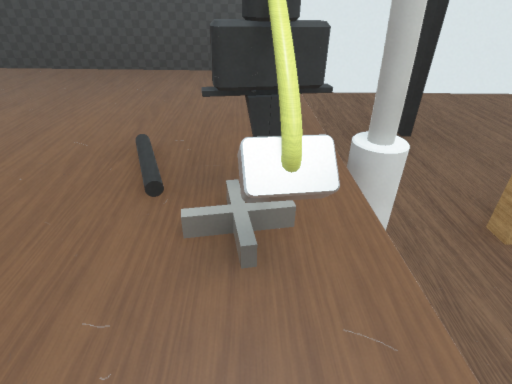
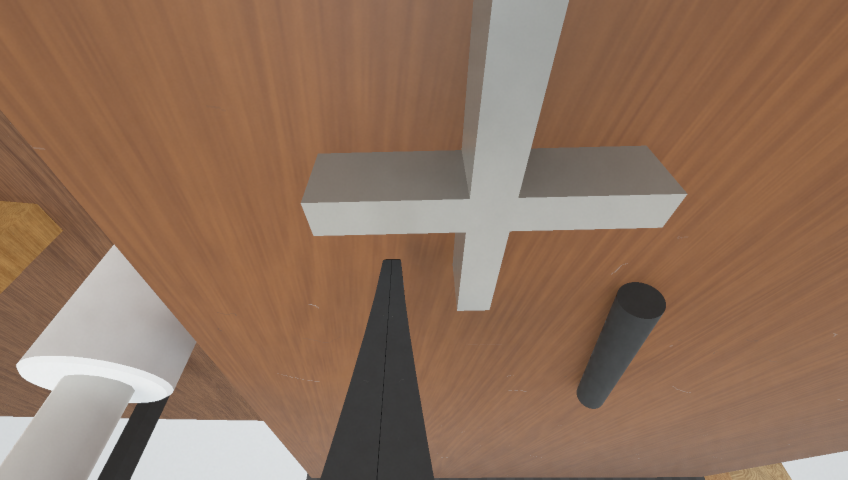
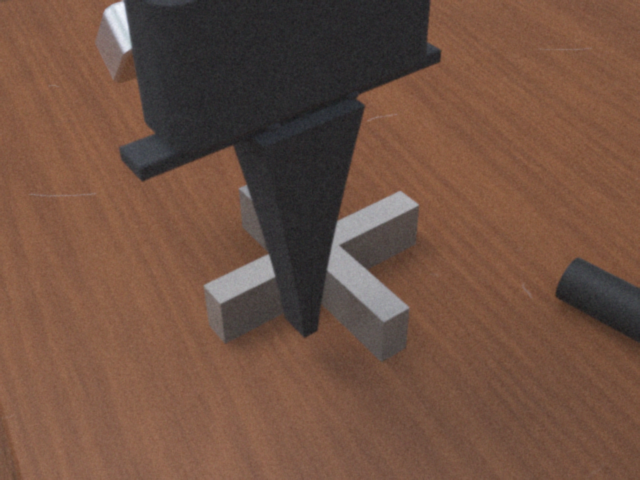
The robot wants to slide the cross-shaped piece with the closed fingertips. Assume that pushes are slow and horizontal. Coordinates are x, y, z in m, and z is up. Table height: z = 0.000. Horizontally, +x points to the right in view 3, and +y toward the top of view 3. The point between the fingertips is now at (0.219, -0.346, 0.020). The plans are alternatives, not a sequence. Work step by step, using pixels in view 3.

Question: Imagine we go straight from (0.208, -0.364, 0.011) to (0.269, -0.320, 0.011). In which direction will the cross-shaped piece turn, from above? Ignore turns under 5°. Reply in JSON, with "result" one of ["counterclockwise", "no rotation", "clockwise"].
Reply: Center of mass: (317, 263)
Path: (276, 370) to (405, 298)
Looking along the push, its line passes 0.044 m right of the center of mass.
Pushing on the right turns it counterclockwise.
Answer: {"result": "counterclockwise"}

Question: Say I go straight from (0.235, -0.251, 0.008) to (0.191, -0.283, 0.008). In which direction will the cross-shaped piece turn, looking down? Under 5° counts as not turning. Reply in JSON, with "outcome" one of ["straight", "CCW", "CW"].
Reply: Center of mass: (317, 263)
Path: (333, 214) to (250, 254)
Looking along the push, its line passes 0.032 m right of the center of mass.
Pushing on the right turns it counterclockwise.
Answer: {"outcome": "CCW"}

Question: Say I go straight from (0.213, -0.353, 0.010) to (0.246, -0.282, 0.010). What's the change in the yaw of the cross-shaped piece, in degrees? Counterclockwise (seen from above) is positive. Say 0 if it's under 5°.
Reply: Center of mass: (317, 263)
Path: (288, 353) to (356, 248)
Looking along the push, its line passes 0.012 m right of the center of mass.
Pushing on the right turns it counterclockwise.
Answer: 24

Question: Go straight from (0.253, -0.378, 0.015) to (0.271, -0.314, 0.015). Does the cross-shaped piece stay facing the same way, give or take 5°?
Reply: Center of mass: (317, 263)
Path: (379, 388) to (409, 284)
Looking along the push, its line passes 0.048 m right of the center of mass.
Pushing on the right turns it counterclockwise.
Answer: No

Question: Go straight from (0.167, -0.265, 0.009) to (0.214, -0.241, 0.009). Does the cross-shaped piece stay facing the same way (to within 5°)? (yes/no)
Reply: Center of mass: (317, 263)
Path: (208, 230) to (296, 201)
Looking along the push, its line passes 0.055 m left of the center of mass.
Pushing on the left turns it clockwise.
Answer: no

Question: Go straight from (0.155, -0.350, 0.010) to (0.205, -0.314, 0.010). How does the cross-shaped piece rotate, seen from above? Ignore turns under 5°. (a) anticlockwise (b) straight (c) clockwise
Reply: Center of mass: (317, 263)
Path: (162, 349) to (274, 292)
Looking along the push, its line passes 0.001 m right of the center of mass.
That leaves almost no lever to turn it.
Answer: b
